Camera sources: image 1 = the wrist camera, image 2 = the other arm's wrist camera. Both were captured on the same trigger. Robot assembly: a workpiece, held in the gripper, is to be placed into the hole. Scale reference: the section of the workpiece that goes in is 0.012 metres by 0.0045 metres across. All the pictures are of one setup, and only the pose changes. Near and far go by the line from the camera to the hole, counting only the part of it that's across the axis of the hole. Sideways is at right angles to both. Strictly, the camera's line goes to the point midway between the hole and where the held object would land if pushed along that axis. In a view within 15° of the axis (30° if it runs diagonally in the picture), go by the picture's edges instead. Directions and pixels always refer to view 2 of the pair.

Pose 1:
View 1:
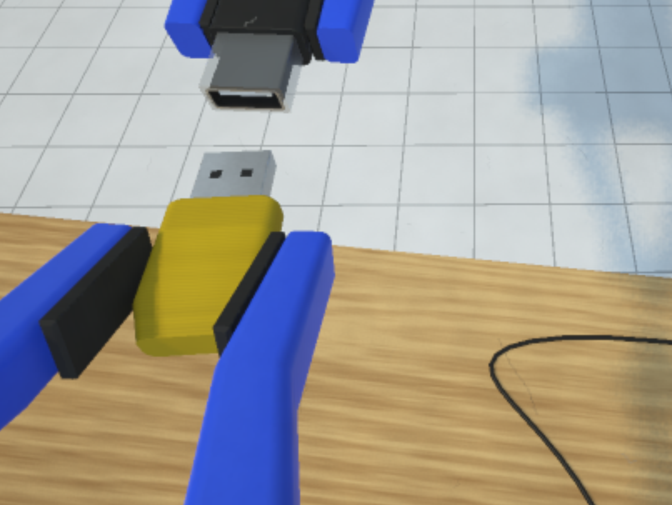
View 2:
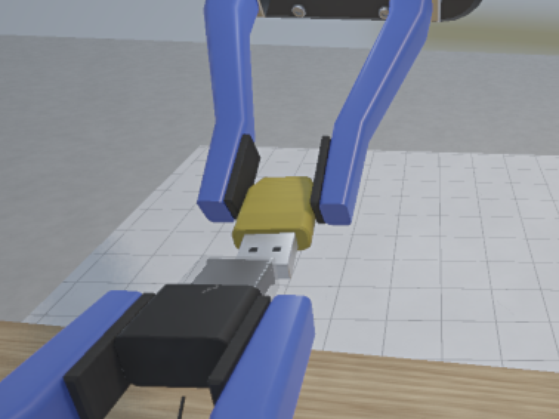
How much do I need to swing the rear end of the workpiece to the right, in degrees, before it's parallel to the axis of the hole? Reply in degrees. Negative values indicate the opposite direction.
11
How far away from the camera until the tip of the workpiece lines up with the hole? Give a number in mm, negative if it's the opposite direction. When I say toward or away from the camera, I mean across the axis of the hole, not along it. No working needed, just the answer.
-4.4
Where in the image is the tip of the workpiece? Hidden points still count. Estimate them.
x=262, y=273

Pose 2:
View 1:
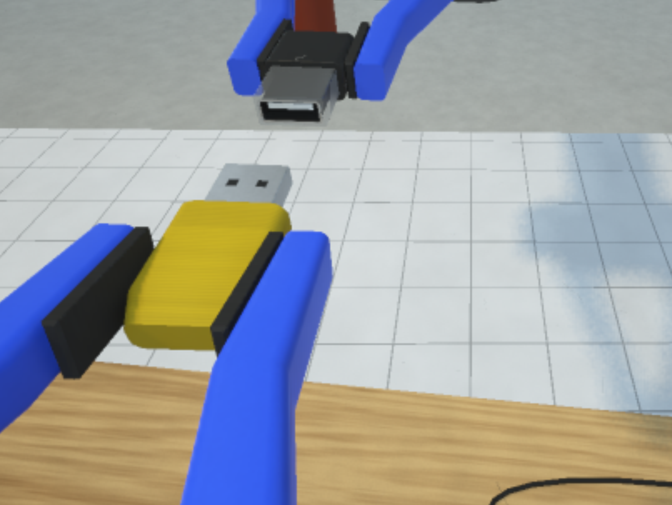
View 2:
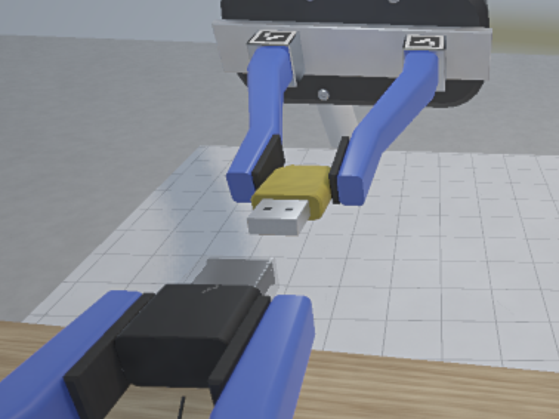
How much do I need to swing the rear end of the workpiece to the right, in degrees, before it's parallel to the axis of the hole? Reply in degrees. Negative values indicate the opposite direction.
0
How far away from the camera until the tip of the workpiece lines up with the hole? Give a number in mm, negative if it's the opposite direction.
0.0
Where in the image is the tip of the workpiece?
x=272, y=227

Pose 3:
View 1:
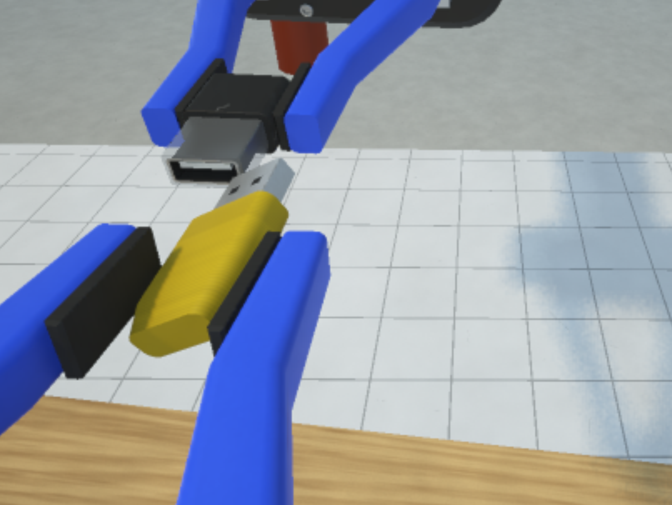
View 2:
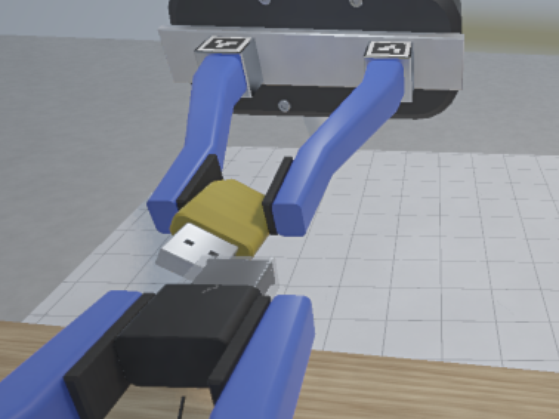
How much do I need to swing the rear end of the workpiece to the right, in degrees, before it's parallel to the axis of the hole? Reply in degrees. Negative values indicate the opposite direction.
0
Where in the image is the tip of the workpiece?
x=185, y=269

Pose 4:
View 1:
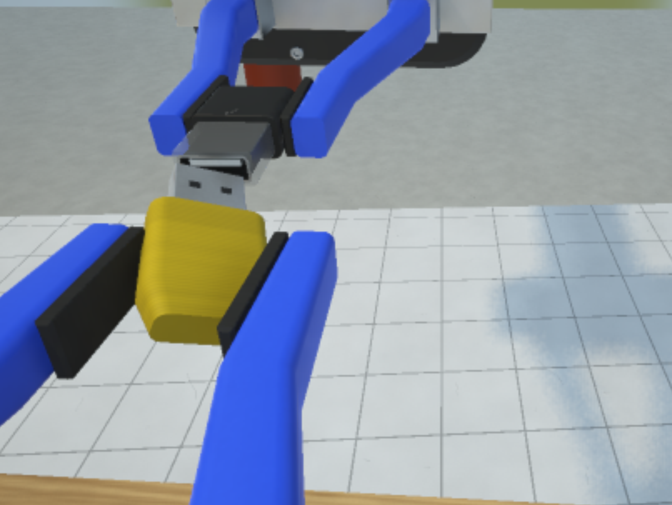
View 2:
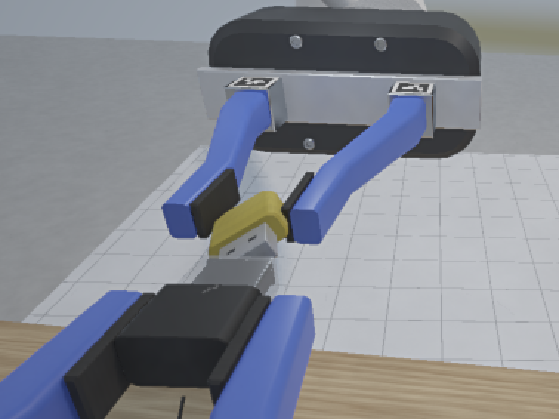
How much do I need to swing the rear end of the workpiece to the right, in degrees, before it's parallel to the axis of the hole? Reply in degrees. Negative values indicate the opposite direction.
11
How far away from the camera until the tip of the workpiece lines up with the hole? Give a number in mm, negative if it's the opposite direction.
0.1
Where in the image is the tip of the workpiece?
x=247, y=262

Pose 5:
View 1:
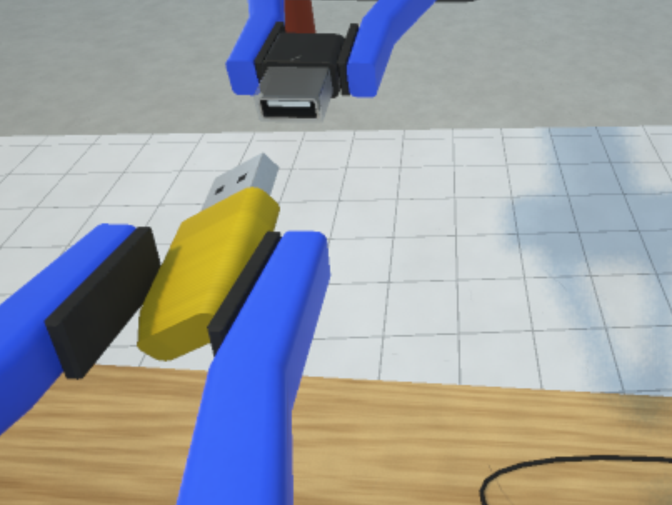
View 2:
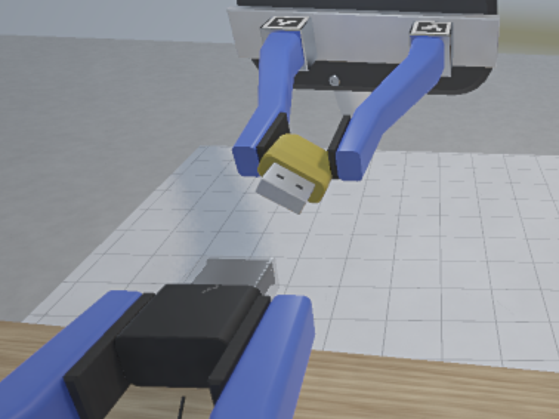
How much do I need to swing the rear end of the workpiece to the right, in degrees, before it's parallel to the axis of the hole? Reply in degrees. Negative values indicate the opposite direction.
2
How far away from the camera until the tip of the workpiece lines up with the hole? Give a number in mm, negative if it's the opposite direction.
3.8
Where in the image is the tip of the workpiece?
x=280, y=197
